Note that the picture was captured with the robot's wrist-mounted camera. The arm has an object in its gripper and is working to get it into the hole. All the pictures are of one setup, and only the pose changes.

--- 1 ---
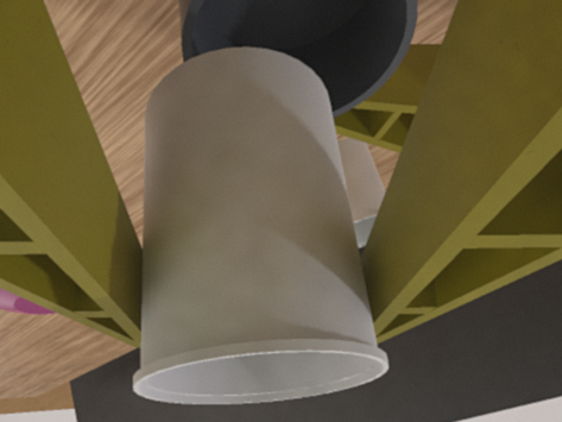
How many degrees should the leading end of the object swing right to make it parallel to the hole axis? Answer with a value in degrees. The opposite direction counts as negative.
0
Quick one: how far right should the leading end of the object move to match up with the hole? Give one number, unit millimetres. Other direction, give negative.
16.4
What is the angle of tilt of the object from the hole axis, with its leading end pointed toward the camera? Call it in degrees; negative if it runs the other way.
0
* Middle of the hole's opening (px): [297, 48]
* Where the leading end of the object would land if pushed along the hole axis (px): [234, 79]

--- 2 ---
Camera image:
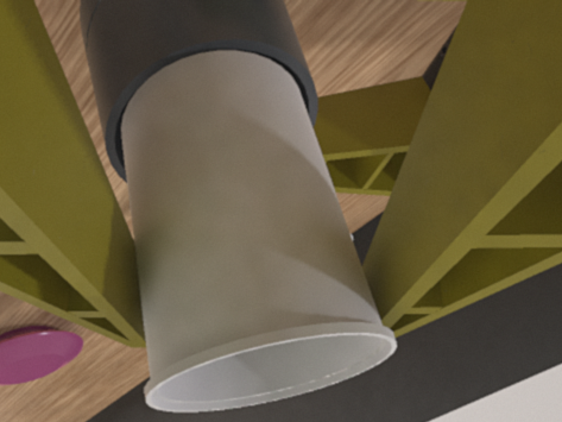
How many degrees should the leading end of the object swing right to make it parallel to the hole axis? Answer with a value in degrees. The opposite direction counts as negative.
-2
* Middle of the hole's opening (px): [214, 137]
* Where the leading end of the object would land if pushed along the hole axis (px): [213, 127]

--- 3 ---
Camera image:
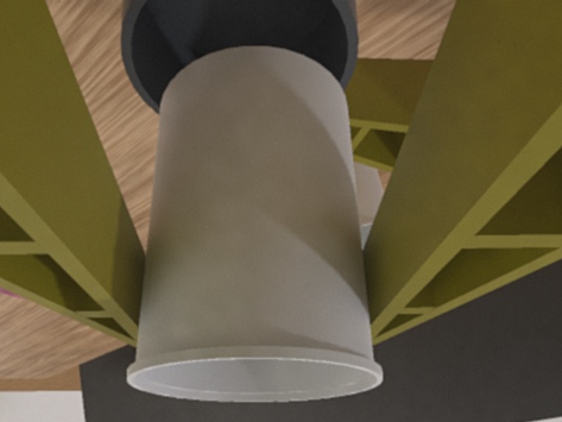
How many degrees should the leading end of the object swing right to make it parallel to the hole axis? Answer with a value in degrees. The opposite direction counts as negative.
0
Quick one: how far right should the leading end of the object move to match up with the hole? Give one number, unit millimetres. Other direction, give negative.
-3.2
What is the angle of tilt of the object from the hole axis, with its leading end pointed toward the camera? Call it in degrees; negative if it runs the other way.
0
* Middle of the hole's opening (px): [239, 65]
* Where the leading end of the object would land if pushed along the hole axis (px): [253, 87]
